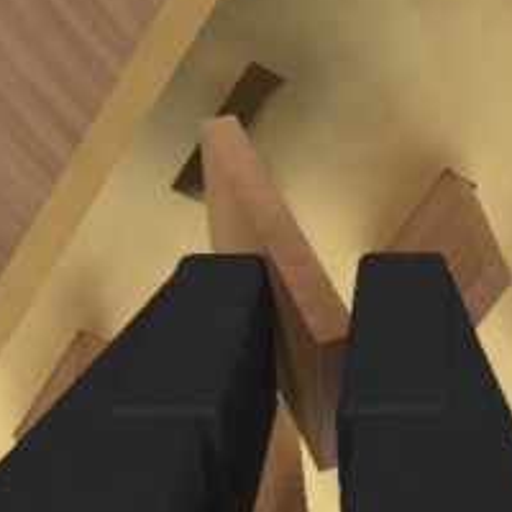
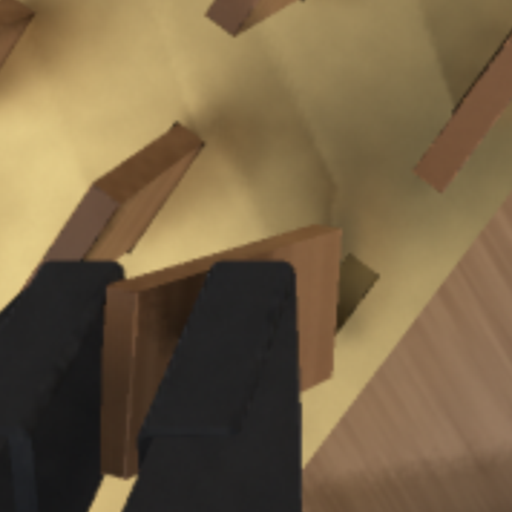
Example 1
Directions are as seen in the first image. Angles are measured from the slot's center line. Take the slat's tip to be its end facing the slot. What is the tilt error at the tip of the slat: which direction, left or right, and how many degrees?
Left, 16°
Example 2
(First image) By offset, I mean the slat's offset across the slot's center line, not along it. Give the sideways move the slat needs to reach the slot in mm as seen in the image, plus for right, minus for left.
+0.9 mm
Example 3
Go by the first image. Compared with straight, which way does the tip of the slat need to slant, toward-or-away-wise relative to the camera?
Away from the camera
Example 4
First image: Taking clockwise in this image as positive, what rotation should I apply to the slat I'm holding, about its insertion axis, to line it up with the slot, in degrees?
+35°
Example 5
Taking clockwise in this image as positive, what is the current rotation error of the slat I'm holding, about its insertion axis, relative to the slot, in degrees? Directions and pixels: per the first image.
-35°
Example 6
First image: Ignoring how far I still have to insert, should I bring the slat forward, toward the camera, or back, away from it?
I should bring it forward.
